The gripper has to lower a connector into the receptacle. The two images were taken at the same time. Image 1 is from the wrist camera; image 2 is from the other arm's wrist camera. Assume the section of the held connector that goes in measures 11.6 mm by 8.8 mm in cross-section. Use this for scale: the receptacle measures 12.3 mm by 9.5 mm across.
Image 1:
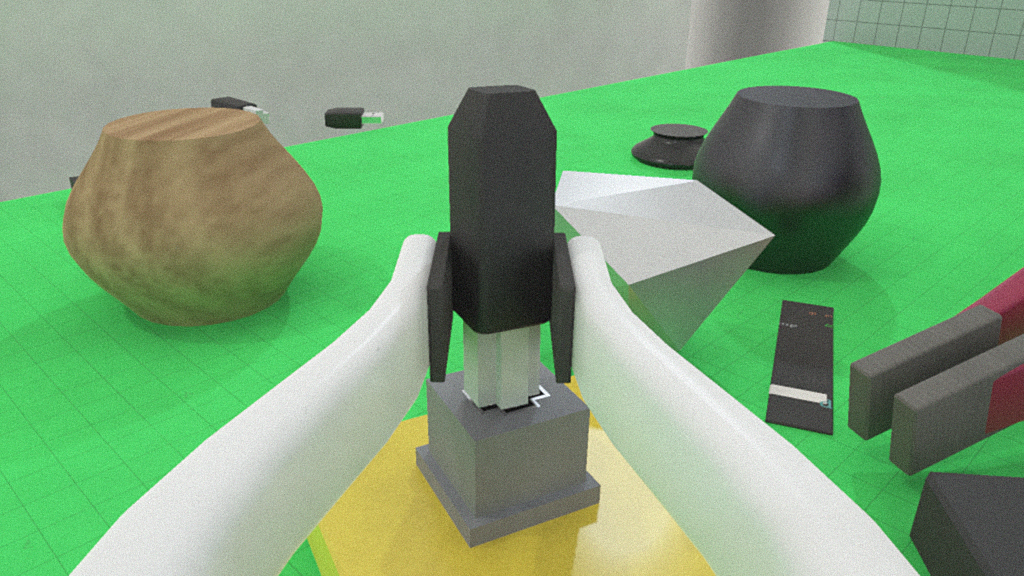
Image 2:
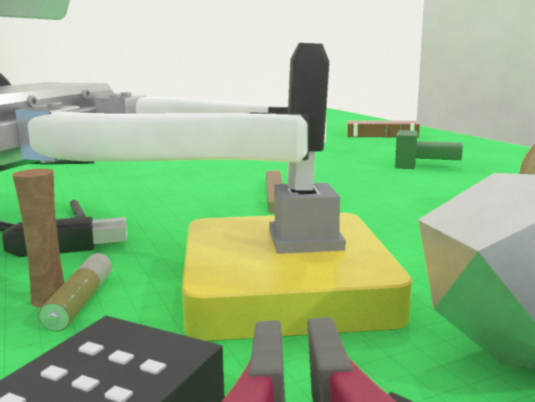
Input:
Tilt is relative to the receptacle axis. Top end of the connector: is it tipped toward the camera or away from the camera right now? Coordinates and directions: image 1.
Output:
away
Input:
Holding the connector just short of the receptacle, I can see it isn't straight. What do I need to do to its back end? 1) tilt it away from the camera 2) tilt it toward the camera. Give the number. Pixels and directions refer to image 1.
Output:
2
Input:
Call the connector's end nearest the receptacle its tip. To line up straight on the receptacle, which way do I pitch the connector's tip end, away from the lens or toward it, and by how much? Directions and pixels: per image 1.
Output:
Away from the lens, 2.8°
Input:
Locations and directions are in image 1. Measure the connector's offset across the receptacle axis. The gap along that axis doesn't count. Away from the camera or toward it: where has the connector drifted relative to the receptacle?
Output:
Toward it
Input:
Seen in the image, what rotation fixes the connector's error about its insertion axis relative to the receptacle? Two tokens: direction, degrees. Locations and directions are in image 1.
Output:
anticlockwise 2.6
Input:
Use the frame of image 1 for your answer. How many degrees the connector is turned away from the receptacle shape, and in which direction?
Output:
2.6° clockwise
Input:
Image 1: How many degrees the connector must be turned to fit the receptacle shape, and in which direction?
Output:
2.6° counterclockwise
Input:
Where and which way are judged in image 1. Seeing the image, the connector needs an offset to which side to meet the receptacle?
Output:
The right
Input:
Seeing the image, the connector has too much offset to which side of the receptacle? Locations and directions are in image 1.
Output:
The left
